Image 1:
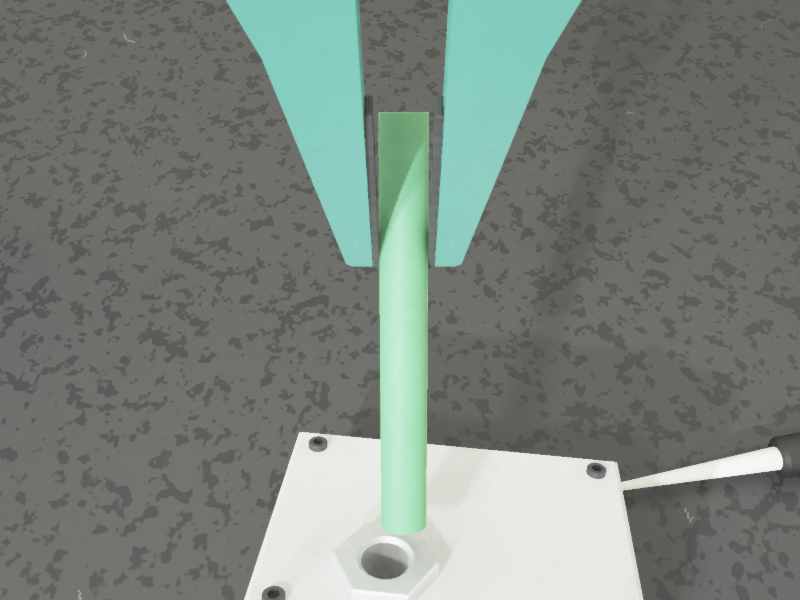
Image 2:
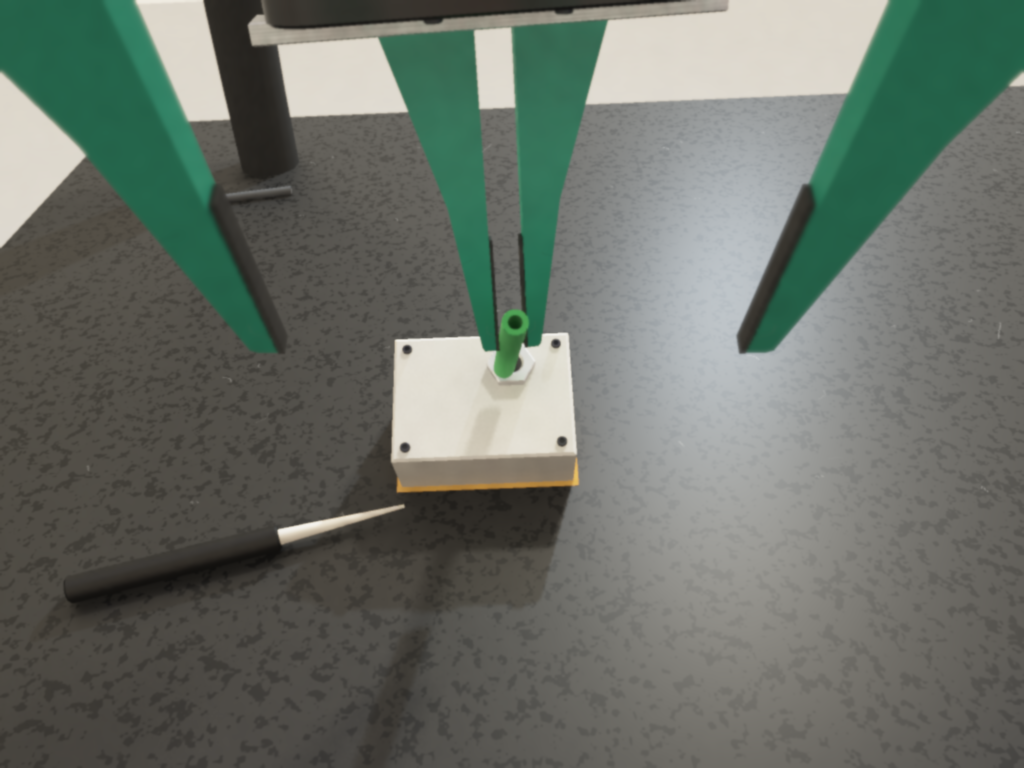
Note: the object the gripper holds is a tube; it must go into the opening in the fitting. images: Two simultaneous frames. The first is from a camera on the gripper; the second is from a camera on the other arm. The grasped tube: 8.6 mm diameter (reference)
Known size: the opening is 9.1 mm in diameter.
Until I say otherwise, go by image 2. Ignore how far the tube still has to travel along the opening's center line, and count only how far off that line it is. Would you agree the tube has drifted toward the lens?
Yes

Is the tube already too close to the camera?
Yes

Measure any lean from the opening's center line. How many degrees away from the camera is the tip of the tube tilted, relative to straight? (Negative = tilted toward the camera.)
16°

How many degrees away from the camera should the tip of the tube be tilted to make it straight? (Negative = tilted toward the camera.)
-16°

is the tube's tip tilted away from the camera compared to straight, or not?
yes

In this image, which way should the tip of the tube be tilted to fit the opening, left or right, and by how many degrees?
Right, 4 degrees

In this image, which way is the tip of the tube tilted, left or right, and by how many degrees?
Left, 4 degrees

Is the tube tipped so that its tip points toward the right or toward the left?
Its tip points toward the left.

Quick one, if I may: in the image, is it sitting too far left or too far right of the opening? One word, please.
left

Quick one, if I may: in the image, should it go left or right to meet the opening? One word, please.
right

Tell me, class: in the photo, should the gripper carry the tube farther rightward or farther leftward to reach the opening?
It should carry it farther rightward.
